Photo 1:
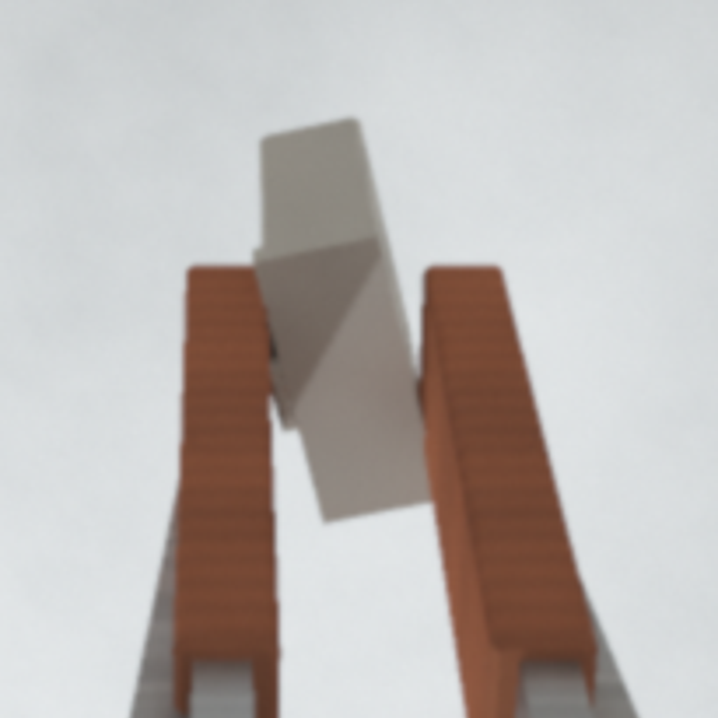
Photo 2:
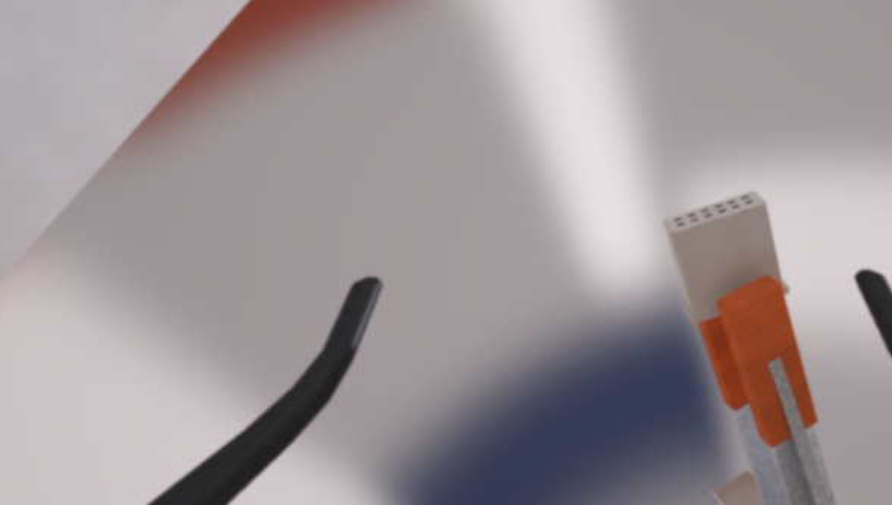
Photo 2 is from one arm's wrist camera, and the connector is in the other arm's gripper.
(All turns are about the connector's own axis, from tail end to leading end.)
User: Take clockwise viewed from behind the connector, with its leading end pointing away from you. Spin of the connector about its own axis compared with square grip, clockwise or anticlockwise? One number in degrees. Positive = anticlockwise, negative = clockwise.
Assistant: 14
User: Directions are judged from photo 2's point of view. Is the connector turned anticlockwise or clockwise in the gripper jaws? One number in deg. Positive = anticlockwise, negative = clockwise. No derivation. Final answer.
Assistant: -14
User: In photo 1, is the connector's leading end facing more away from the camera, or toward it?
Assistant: Away
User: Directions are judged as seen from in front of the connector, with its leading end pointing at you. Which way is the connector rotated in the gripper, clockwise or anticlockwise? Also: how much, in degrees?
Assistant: Clockwise, 14°
